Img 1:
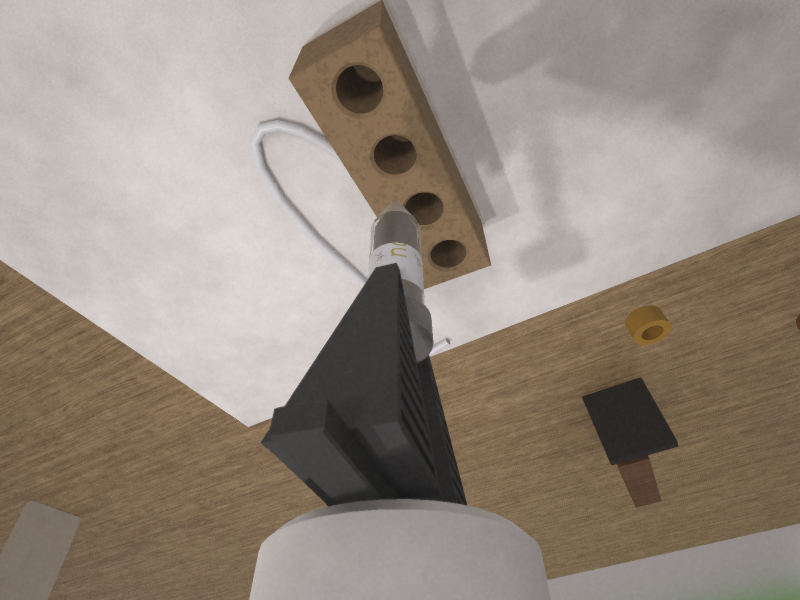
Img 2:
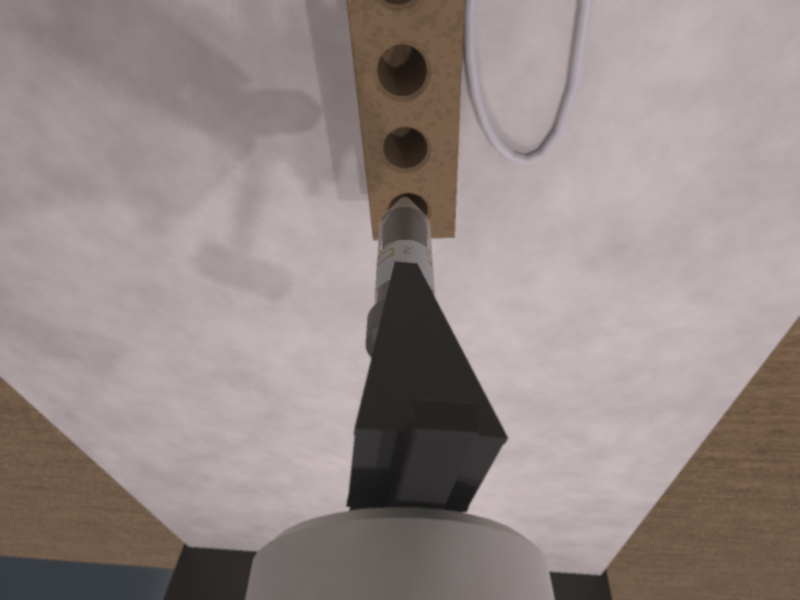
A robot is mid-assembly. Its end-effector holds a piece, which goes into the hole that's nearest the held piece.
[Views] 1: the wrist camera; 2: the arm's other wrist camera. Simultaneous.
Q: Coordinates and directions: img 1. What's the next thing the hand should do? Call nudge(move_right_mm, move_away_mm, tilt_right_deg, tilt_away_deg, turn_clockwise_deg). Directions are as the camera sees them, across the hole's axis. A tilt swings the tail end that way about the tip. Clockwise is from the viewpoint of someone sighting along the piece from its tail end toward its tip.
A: nudge(-0.3, 0.4, 0, 0, 0)
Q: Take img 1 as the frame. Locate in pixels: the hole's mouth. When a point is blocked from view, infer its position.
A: (395, 157)
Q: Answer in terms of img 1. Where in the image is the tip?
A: (395, 206)
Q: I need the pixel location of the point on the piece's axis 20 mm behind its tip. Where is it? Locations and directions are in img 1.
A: (395, 232)
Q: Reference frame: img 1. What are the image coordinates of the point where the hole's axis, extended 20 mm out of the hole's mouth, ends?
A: (395, 176)
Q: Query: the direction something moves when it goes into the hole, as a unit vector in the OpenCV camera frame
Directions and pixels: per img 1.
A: [-0.01, -0.71, 0.71]
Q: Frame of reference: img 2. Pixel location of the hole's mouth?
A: (405, 150)
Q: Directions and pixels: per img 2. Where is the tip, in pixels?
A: (404, 202)
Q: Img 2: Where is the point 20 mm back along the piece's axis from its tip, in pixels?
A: (404, 229)
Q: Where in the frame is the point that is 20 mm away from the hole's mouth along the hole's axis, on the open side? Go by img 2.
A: (405, 170)
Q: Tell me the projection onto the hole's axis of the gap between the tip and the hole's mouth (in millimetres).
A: 47.0
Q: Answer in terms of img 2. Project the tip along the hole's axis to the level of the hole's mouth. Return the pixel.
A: (404, 150)
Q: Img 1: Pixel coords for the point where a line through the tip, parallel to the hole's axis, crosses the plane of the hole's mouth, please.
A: (395, 156)
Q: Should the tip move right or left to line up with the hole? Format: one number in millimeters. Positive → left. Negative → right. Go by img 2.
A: -0.4
